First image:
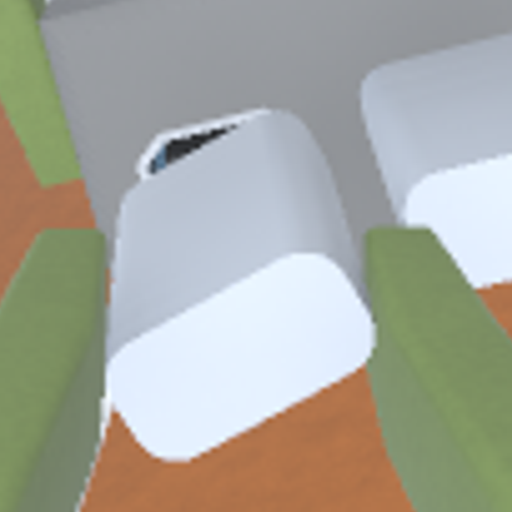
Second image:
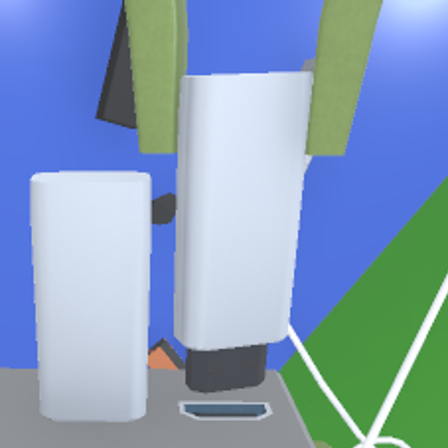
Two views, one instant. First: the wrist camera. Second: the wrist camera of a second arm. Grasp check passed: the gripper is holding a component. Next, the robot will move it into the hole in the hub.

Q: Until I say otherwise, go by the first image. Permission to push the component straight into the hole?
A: Not yet. Roll the component 16° clockwise, as seen from its back end. Then push it straight in.
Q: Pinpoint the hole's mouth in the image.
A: [220, 154]
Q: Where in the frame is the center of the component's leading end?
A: [222, 166]
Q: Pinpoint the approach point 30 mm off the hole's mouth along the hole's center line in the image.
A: [221, 245]
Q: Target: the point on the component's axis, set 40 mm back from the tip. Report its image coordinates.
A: [235, 311]
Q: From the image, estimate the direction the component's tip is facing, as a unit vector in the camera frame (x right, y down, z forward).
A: [0.04, -0.24, 0.97]
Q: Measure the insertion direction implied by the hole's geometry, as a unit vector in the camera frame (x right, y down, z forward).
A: [0.06, -0.23, 0.97]
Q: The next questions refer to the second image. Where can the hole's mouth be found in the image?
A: [225, 410]
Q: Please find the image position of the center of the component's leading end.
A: [227, 385]
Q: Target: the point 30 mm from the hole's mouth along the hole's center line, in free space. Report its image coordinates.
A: [240, 244]
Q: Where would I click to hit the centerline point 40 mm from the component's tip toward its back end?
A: [242, 143]
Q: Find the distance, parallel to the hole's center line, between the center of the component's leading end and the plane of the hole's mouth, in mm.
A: 5.1 mm
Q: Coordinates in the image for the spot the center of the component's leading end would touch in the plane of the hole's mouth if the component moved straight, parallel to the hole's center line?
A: [224, 410]
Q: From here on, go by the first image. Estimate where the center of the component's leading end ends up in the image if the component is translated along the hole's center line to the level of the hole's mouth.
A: [222, 153]
